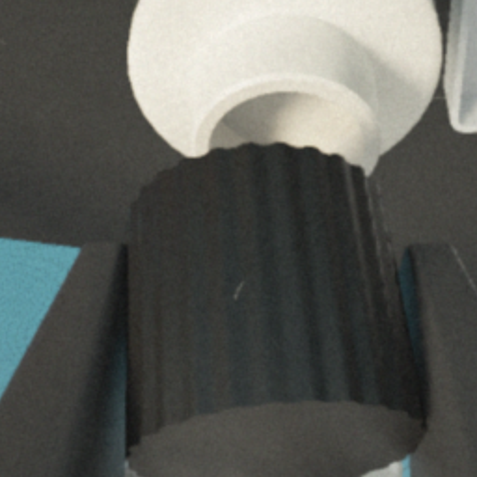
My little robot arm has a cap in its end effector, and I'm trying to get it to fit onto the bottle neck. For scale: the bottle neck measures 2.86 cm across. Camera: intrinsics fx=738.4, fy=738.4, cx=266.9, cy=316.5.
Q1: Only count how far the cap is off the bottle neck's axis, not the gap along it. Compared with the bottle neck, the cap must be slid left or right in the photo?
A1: Right
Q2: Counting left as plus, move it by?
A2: -4.2 mm
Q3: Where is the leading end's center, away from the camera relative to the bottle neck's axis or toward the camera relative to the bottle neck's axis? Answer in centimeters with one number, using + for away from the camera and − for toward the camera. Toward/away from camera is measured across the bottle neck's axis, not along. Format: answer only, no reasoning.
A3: -0.30
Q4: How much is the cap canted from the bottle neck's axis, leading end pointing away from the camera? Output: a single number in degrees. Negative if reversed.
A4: -5
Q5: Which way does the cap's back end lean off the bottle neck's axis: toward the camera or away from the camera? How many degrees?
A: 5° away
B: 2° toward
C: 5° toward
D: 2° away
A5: A
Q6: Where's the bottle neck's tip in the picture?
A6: [285, 152]
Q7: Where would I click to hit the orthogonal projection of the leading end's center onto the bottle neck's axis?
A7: [287, 240]
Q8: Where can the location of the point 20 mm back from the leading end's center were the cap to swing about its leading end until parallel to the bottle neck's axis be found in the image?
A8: [255, 357]
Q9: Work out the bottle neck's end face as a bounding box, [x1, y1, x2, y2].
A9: [195, 79, 377, 212]
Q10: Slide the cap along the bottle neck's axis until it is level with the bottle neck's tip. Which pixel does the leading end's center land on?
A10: [257, 138]
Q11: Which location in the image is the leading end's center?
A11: [256, 227]
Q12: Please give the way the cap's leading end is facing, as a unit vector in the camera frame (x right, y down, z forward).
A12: [-0.08, -0.89, 0.45]
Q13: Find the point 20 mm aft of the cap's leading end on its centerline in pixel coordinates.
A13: [269, 363]
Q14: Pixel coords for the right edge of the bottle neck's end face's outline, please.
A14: [377, 152]
